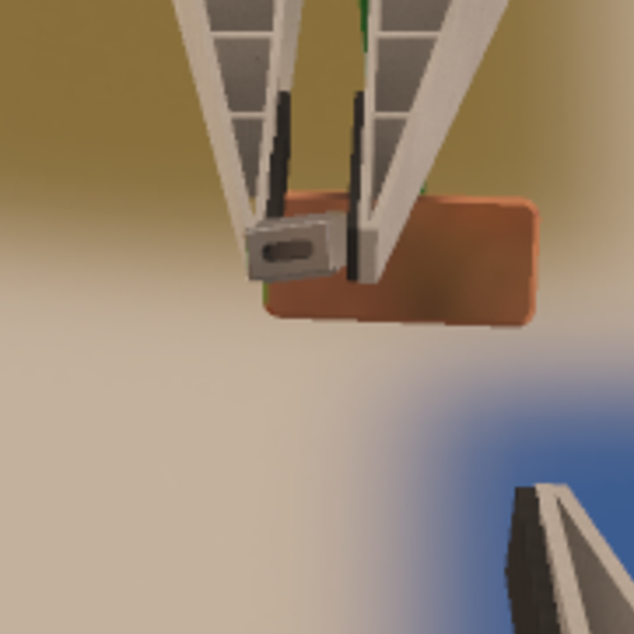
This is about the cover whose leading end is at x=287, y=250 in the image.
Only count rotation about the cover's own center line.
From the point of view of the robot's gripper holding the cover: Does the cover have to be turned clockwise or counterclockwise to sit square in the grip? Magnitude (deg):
7 degrees counterclockwise

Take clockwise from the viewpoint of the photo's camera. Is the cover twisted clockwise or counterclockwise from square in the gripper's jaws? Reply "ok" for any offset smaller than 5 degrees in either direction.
counterclockwise

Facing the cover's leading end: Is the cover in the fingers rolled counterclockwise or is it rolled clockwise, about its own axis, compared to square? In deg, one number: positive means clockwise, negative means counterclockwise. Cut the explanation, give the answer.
-7
